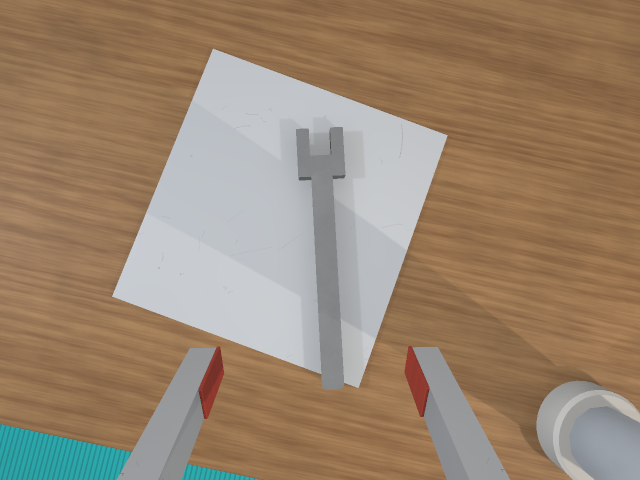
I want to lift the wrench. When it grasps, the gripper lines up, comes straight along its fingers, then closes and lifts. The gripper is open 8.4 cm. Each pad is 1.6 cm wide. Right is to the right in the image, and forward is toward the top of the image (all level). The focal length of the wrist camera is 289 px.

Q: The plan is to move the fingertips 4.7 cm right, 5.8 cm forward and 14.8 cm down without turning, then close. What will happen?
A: A finger hits the wrench on the way in.

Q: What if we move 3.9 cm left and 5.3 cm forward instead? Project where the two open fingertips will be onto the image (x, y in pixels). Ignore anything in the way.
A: (140, 244) and (322, 244)
